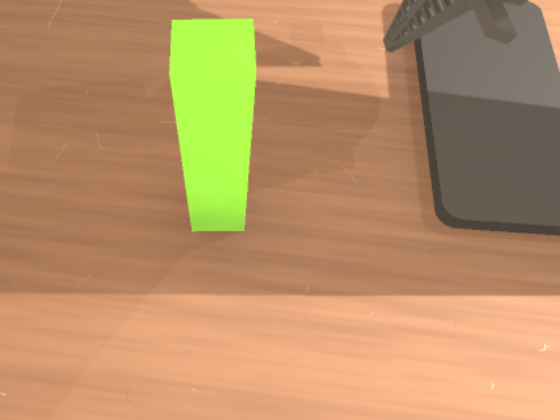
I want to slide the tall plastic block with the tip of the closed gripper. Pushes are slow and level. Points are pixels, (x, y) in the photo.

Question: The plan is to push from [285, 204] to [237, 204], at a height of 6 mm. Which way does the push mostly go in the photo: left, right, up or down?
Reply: left

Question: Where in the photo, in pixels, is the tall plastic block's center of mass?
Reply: [215, 148]

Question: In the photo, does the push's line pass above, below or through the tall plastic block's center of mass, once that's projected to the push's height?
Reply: Through it

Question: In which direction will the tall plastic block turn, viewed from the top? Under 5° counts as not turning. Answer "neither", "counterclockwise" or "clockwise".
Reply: neither
